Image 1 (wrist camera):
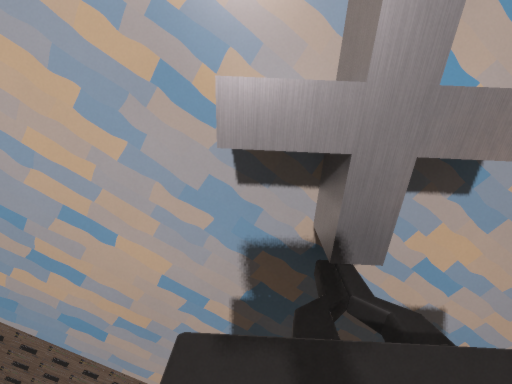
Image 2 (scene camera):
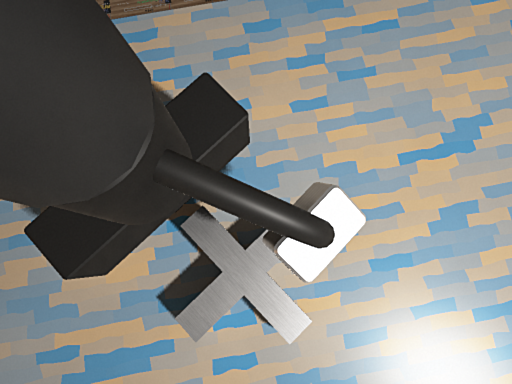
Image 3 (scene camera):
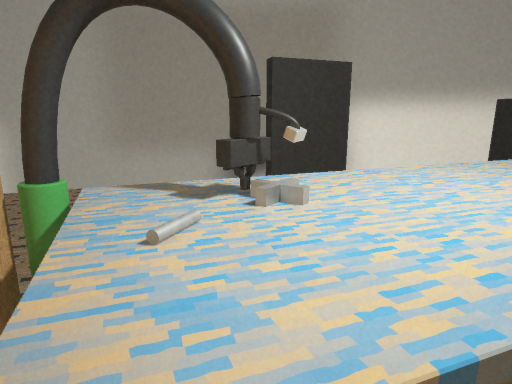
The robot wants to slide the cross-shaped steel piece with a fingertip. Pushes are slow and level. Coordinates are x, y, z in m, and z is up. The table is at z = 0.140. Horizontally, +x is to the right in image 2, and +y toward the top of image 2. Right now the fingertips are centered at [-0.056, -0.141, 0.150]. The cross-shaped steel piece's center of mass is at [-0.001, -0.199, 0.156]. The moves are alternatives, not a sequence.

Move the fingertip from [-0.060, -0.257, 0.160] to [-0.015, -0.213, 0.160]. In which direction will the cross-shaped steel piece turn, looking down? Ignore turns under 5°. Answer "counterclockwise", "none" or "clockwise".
none

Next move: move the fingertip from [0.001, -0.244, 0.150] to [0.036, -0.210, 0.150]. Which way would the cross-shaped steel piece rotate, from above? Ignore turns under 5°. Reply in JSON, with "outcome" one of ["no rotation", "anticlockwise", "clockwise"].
{"outcome": "anticlockwise"}

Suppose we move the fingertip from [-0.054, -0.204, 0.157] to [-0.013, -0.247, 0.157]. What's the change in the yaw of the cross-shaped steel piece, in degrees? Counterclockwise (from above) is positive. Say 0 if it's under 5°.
37

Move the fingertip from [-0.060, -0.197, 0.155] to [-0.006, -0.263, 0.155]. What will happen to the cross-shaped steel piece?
It slides, and turns counterclockwise by about 45° (seen from above).

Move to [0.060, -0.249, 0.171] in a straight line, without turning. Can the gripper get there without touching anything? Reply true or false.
false

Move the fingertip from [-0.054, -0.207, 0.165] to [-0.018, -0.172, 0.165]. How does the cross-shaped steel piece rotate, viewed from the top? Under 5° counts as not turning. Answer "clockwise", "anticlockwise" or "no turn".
clockwise

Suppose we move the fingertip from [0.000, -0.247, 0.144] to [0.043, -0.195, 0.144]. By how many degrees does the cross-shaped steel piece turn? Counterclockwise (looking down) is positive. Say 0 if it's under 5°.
49

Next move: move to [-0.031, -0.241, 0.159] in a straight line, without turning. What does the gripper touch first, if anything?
The cross-shaped steel piece

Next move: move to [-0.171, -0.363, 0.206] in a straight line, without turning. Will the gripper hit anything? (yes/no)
no

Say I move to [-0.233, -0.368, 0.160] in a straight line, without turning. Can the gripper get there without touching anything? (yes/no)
yes
